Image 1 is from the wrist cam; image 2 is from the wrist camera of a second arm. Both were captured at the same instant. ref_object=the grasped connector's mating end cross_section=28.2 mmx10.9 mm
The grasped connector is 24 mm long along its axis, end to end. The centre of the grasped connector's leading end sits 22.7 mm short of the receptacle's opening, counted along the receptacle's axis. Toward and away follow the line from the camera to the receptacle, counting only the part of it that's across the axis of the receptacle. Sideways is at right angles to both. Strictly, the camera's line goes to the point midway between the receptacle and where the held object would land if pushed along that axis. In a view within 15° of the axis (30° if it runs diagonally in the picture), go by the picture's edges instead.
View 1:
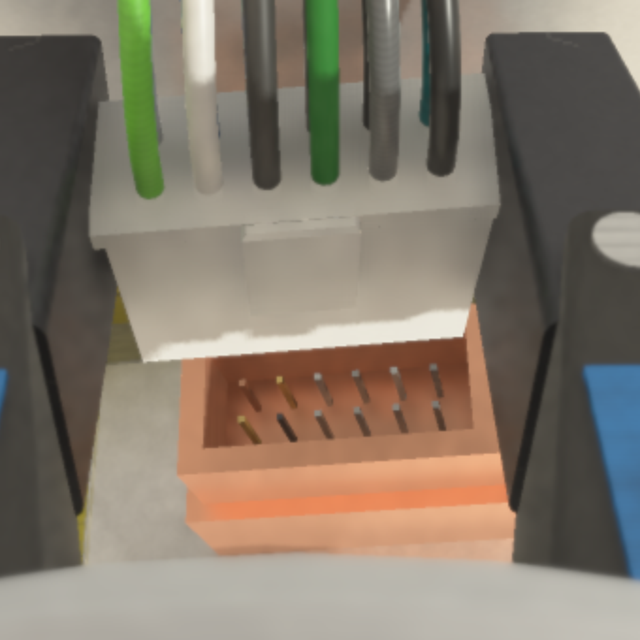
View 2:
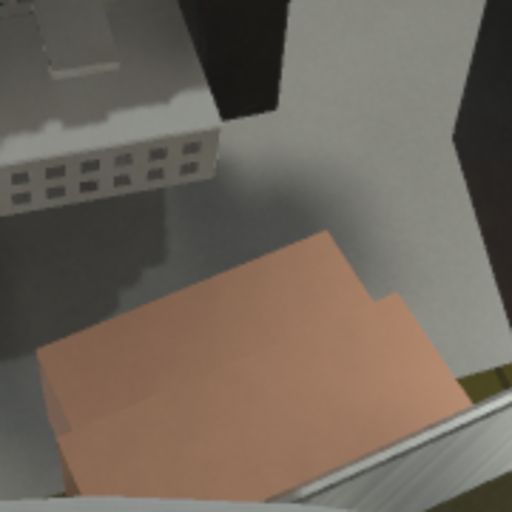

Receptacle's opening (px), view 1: (334, 388)
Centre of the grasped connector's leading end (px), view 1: (298, 294)
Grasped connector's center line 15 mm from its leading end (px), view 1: (295, 213)
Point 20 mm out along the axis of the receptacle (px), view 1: (297, 309)
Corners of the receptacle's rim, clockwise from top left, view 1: (205, 350), (465, 327), (473, 428), (202, 448)
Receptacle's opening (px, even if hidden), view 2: (184, 326)
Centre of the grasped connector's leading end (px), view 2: (106, 173)
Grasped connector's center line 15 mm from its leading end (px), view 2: (79, 79)
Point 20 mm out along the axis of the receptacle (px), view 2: (111, 191)
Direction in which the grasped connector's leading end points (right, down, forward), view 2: [0.23, 0.78, -0.58]
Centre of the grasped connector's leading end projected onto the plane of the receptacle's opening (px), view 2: (189, 324)
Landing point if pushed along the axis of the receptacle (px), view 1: (340, 386)

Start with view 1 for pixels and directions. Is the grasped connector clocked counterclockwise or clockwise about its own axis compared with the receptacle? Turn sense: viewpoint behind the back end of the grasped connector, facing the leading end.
Counterclockwise

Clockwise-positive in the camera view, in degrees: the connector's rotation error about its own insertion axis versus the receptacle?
-4°

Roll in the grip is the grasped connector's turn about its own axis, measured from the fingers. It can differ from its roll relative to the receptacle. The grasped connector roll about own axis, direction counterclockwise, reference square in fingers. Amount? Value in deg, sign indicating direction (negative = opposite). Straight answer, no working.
4

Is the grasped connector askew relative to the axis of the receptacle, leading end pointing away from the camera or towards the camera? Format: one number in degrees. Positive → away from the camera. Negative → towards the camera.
4

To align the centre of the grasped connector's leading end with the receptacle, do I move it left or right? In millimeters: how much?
0.6 mm left

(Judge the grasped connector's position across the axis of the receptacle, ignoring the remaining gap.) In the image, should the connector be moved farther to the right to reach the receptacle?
No
